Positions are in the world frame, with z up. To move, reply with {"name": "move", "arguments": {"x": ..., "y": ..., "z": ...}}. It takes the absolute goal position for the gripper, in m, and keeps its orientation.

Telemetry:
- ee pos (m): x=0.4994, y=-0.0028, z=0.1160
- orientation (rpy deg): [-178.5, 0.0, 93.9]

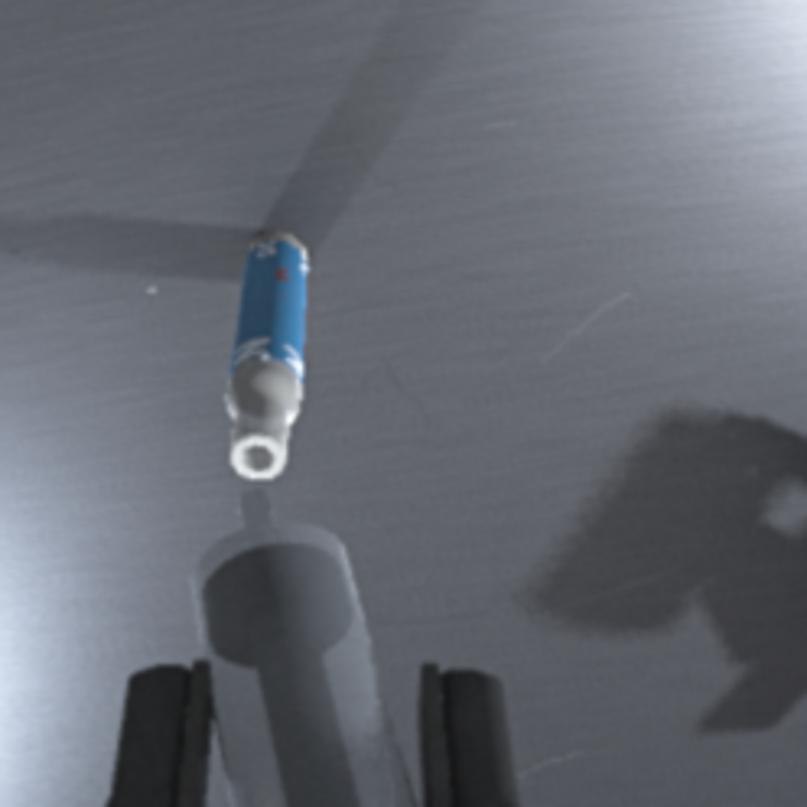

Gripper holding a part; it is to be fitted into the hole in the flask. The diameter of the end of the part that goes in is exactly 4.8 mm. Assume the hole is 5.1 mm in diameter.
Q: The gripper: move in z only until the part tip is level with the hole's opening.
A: {"name": "move", "arguments": {"x": 0.4994, "y": -0.0028, "z": 0.0929}}
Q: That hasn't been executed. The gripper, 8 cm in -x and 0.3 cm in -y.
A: {"name": "move", "arguments": {"x": 0.4194, "y": -0.0058, "z": 0.1160}}
